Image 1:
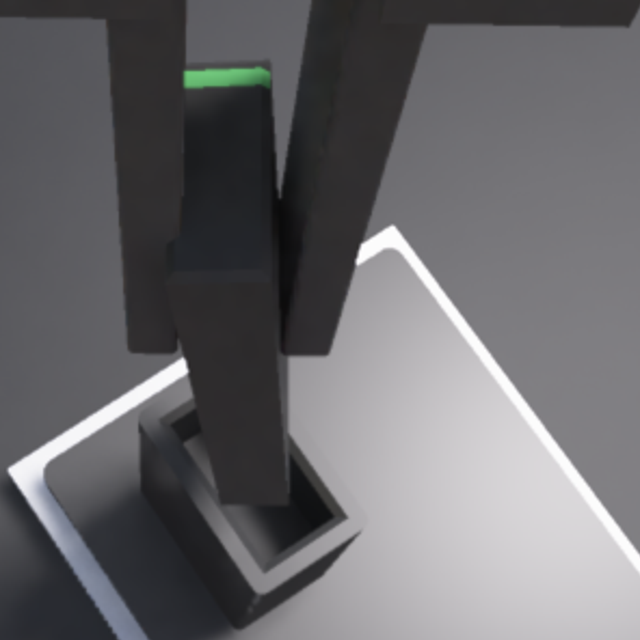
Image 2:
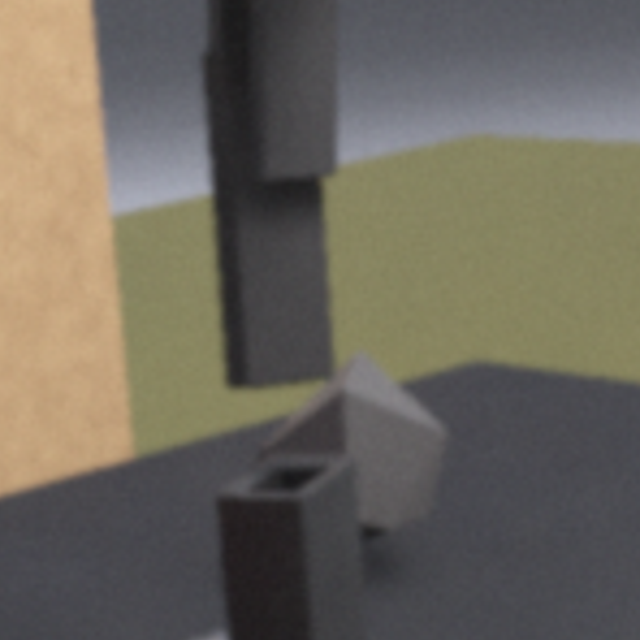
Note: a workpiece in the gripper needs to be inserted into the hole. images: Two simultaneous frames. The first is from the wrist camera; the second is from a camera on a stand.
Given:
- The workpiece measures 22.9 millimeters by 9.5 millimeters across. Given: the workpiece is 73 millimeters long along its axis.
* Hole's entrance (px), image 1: (252, 468)
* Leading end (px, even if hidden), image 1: (255, 429)
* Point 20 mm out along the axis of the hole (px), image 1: (263, 437)
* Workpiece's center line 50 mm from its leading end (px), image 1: (233, 275)
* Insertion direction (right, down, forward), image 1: [-0.02, 0.21, 0.98]
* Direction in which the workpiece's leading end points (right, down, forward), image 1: [0.10, 0.30, 0.95]
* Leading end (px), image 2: (280, 384)
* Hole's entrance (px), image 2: (286, 475)
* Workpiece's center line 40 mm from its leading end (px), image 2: (268, 201)
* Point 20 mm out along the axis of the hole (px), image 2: (279, 388)
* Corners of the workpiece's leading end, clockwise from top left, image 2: (231, 389), (310, 379), (330, 379), (250, 390)
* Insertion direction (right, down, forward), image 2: [0.11, 0.93, 0.34]
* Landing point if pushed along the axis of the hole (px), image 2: (287, 473)
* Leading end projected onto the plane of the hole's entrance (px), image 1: (245, 461)

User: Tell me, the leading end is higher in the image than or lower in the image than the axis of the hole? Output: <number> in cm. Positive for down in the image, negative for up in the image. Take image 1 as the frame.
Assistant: -0.1

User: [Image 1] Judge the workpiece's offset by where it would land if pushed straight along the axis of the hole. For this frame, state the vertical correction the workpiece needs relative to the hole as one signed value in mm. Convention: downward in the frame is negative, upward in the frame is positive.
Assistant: -1 mm

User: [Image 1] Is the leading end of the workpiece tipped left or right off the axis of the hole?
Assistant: Right

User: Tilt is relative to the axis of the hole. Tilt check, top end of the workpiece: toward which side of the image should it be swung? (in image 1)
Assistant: Right

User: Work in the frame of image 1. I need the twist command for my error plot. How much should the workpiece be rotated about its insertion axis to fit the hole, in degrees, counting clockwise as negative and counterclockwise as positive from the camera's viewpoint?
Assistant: 34.6°

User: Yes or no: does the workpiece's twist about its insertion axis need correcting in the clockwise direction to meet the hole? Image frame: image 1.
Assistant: No

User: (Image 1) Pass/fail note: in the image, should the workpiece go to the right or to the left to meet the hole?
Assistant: To the right

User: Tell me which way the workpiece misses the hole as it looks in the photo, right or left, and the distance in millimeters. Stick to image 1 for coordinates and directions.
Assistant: Left, 1 millimeter

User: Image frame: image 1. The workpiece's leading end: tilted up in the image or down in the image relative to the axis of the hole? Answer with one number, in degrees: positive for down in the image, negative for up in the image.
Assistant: 5.1

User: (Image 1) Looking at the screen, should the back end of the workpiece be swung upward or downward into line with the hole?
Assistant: downward

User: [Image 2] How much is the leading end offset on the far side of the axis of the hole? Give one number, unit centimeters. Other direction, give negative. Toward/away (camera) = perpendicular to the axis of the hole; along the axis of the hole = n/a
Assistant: 0.2

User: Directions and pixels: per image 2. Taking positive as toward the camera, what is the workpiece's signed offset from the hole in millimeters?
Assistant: -2 mm
